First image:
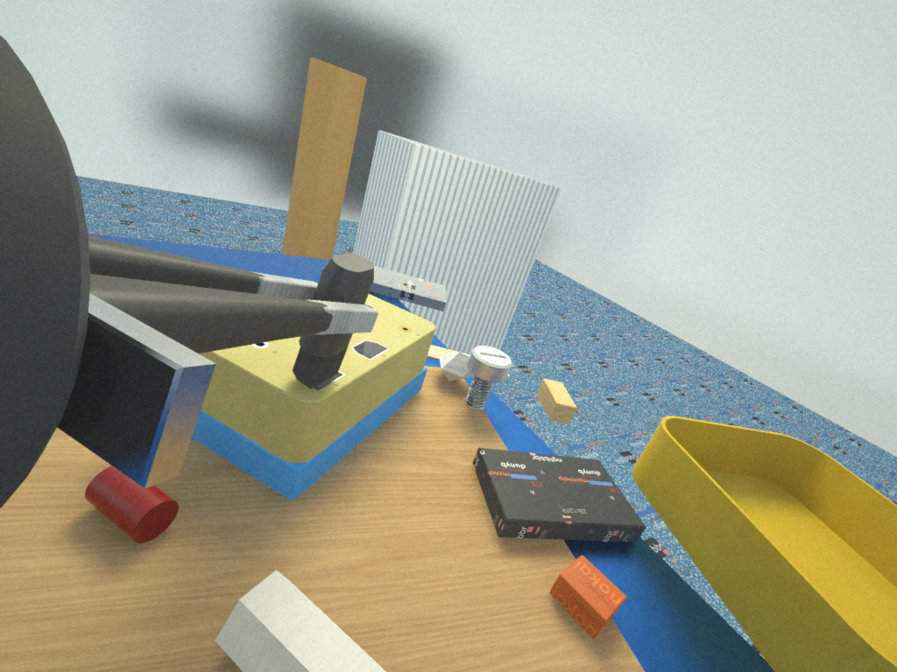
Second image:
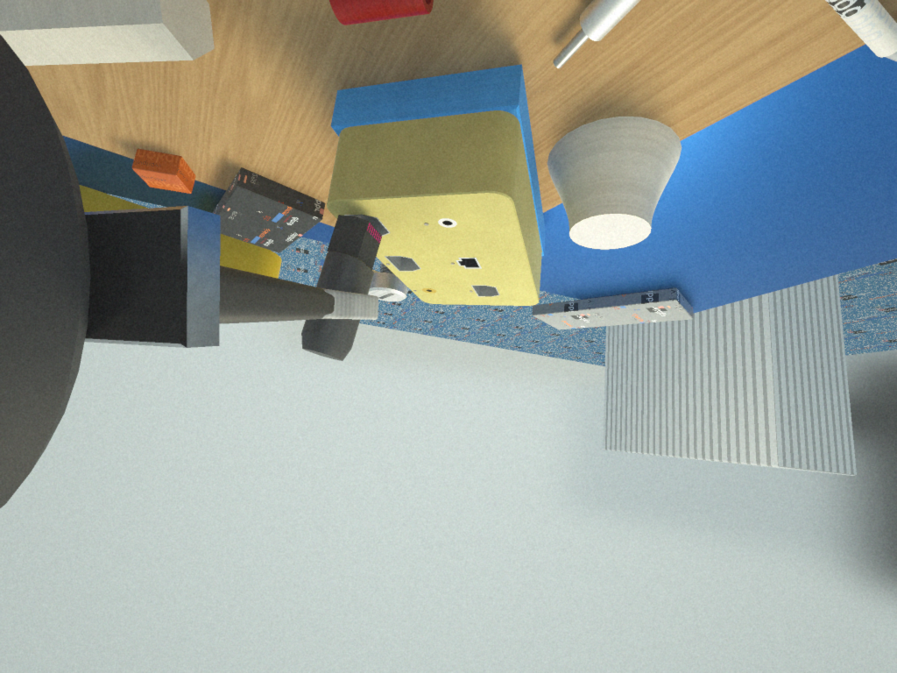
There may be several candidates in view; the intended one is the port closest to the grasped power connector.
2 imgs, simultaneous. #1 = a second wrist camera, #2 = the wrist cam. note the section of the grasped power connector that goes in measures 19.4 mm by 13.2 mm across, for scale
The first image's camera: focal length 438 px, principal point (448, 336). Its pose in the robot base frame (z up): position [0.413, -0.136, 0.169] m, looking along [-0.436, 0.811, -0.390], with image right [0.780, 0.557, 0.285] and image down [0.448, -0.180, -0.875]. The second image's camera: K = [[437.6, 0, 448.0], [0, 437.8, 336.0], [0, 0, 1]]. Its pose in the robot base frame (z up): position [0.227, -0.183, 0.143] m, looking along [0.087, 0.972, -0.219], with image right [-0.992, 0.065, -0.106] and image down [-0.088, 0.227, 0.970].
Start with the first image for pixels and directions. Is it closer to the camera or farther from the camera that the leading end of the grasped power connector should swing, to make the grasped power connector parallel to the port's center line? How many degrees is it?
Closer, 5°
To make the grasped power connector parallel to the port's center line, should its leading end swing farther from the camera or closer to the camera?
Closer
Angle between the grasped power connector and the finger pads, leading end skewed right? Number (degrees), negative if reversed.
-8
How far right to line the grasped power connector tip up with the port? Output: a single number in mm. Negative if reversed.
3.1
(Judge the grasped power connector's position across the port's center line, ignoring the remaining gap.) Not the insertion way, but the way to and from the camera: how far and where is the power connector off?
4.7 mm too close to the camera
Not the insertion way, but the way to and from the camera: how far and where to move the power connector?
4.7 mm farther from the camera
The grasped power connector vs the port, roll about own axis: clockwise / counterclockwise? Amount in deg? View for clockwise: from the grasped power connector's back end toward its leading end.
0°
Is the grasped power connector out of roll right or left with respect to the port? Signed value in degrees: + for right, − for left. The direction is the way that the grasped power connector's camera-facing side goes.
0
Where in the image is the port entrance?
(320, 375)
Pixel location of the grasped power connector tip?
(313, 373)
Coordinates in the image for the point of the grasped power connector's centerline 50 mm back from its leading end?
(347, 279)
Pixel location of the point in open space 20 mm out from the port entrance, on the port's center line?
(327, 338)
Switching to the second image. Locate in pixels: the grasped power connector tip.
(362, 227)
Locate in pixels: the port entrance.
(369, 225)
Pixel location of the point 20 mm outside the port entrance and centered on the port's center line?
(362, 267)
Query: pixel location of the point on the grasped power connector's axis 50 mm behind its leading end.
(328, 336)
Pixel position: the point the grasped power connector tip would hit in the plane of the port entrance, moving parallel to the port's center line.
(363, 219)
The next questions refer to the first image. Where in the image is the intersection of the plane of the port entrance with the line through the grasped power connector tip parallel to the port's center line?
(312, 380)
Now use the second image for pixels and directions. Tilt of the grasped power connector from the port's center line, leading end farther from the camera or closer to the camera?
Closer
